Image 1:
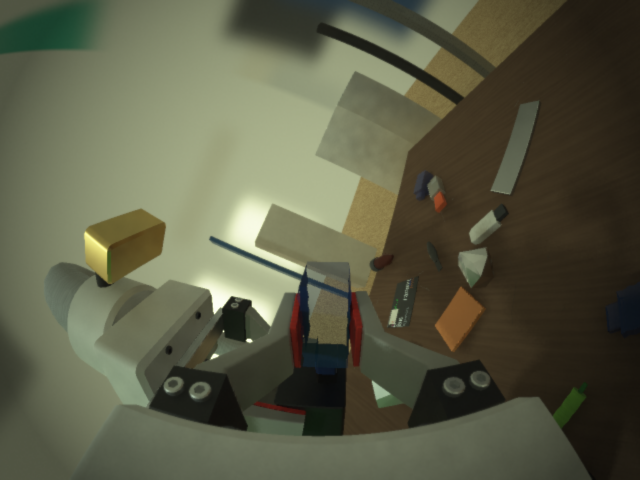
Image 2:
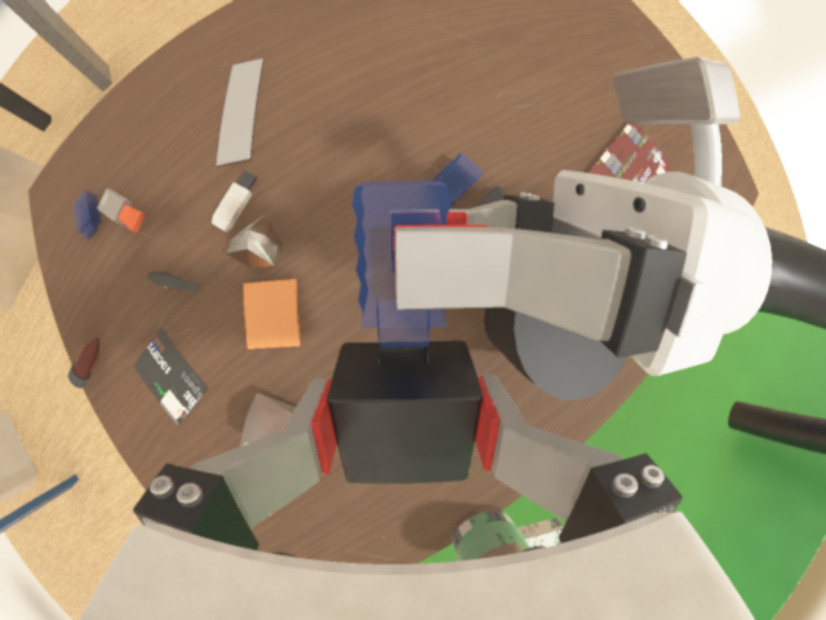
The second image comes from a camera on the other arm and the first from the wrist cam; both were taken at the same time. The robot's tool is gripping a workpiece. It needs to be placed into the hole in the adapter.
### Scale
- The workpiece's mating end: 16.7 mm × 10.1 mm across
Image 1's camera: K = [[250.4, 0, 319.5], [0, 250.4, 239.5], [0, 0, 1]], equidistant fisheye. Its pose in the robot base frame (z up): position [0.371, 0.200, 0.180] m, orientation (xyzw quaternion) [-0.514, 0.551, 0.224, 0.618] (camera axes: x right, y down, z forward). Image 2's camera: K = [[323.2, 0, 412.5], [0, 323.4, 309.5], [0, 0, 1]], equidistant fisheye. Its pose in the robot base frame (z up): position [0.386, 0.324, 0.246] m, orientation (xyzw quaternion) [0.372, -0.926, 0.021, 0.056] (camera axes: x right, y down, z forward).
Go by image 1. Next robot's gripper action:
It's lined up and straight, so guide it straight in.

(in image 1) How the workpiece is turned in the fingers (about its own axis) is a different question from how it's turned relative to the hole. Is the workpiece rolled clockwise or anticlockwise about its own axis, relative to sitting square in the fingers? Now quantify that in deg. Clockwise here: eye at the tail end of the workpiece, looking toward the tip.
4° clockwise
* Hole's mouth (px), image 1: [327, 371]
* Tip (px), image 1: [327, 363]
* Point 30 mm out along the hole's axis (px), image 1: [326, 327]
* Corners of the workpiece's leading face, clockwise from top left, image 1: [319, 352], [337, 352], [336, 374], [316, 373]
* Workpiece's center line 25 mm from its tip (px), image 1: [326, 324]
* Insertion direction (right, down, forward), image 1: [0.02, 0.95, 0.30]
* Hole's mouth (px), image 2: [403, 355]
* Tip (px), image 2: [403, 339]
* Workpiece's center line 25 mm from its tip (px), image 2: [402, 268]
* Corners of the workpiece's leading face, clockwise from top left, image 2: [380, 332], [426, 331], [428, 346], [379, 347]
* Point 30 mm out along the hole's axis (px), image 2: [401, 273]
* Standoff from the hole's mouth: 7 mm
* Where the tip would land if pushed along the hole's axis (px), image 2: [403, 355]
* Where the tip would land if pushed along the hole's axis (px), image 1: [327, 371]

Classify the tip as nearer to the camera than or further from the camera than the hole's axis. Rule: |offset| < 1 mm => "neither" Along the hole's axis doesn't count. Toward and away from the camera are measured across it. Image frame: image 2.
neither
